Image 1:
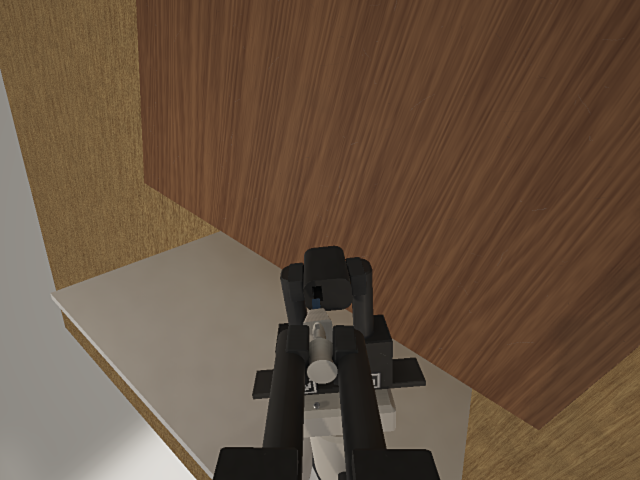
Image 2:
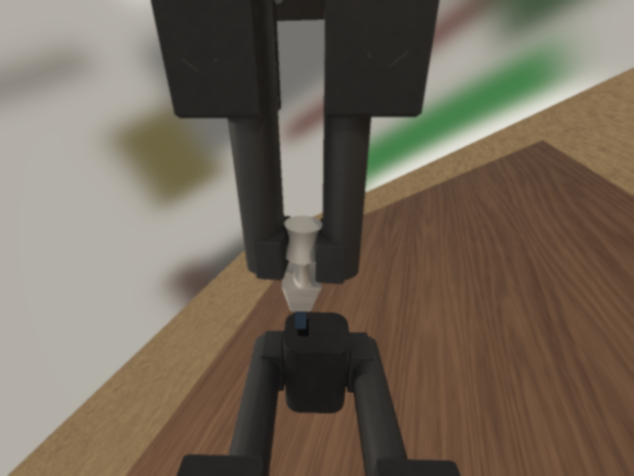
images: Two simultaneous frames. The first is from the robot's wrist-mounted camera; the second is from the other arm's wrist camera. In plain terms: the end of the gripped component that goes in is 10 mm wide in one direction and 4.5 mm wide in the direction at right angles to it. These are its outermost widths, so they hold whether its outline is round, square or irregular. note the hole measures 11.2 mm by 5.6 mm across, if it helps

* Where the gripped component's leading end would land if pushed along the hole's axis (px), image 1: (316, 298)
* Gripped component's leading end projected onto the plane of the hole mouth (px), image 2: (300, 331)
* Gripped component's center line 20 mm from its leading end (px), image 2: (301, 282)
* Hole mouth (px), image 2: (303, 326)
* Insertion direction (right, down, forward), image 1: [-0.01, -0.44, 0.90]
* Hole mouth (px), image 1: (317, 293)
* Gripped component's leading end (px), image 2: (300, 320)

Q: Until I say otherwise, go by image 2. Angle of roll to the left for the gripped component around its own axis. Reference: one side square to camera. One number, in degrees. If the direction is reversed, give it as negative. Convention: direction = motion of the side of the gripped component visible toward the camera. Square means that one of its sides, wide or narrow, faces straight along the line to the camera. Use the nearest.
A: -1

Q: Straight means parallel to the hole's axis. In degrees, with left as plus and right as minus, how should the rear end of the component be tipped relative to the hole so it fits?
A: +2°

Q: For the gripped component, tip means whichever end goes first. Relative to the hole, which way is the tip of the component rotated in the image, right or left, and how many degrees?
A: Left, 2 degrees
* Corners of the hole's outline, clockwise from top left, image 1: (312, 286), (321, 285), (323, 300), (314, 301)
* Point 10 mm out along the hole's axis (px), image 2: (303, 309)
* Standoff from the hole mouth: 6.6 mm

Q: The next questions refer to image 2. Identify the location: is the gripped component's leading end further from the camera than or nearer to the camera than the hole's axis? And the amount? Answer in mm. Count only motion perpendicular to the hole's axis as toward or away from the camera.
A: 3.1 mm nearer
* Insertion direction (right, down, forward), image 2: [-0.01, 0.89, 0.45]
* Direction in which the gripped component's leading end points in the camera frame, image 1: [-0.03, -0.43, 0.90]
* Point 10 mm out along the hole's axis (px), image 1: (318, 304)
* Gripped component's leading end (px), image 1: (316, 305)
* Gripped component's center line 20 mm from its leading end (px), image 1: (318, 330)

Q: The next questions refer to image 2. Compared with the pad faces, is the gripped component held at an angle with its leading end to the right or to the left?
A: Left
